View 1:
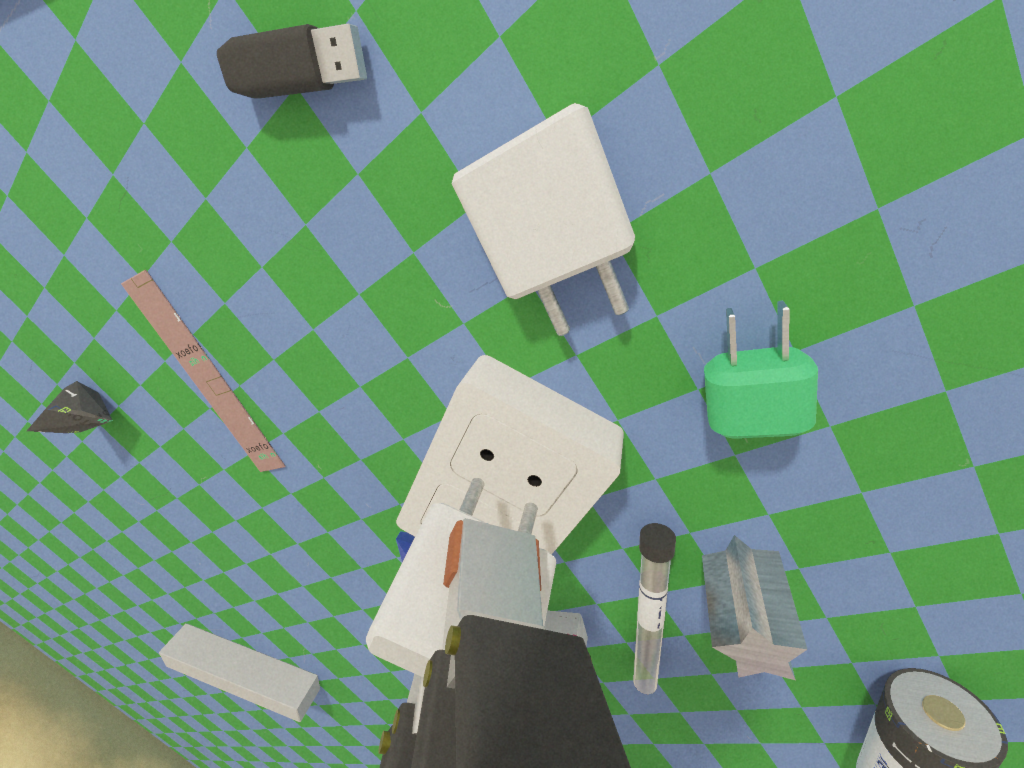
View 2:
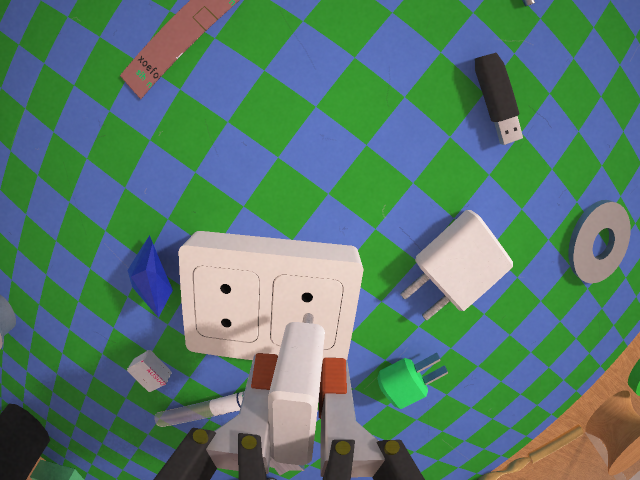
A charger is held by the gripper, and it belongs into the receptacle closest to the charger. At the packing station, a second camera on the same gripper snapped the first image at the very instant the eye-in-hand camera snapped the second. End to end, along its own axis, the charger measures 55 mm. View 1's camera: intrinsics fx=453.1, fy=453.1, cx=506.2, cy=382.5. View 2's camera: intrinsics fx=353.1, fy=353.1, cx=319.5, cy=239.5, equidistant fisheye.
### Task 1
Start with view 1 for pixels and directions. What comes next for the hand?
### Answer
Tilt the charger's tail end 2 degrees left and 4 degrees closer to the camera, pivoting on its leading end. Roll it 2 degrees clockwise, as seen from its tail end. Move the charger 1.5 mm left and 1.3 mm farther from the camera. Then slide it straight in.
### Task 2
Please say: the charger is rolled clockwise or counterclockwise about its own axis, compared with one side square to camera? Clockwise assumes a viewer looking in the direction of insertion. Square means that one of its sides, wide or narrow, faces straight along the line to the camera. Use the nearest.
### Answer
clockwise
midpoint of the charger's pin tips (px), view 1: (505, 493)
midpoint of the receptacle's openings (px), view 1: (510, 467)
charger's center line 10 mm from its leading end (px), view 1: (496, 518)
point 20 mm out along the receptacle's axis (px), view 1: (493, 508)
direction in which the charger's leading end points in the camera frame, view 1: [0.25, -0.56, 0.79]
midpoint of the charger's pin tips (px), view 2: (307, 334)
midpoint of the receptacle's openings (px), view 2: (305, 314)
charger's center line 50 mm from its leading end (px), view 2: (293, 423)
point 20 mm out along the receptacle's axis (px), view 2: (304, 339)
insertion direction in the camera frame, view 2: [-0.01, -0.34, 0.94]
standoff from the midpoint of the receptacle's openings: 13.6 mm
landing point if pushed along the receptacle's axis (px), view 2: (308, 317)
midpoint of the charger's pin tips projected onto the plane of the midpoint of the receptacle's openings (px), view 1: (515, 467)
